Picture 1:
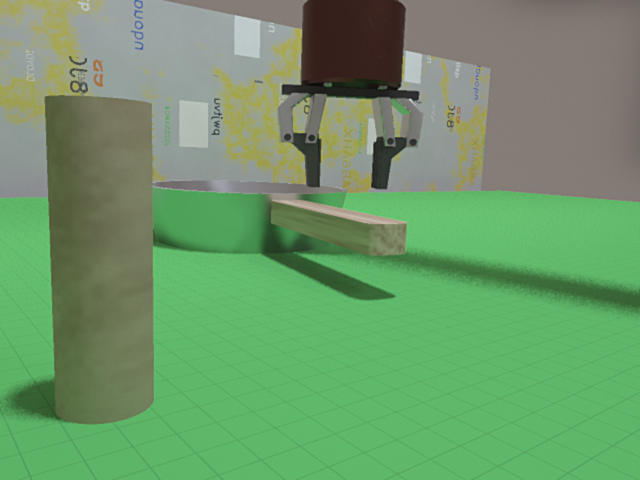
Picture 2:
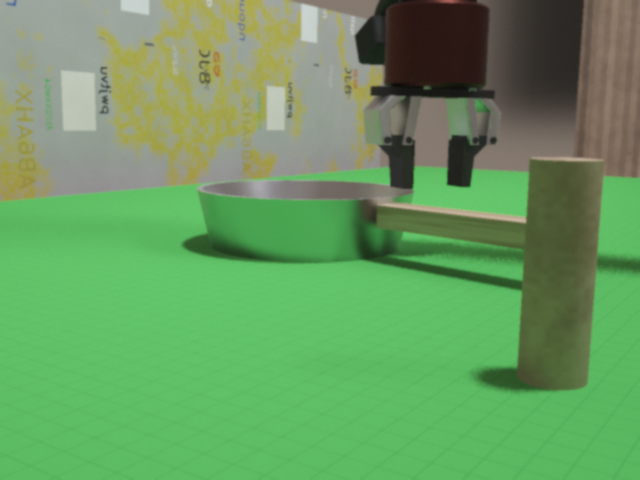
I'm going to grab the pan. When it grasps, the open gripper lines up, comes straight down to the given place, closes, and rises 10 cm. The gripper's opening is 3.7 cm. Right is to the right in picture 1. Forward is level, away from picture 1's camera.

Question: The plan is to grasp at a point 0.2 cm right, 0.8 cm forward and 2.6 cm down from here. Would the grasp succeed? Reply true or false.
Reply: false
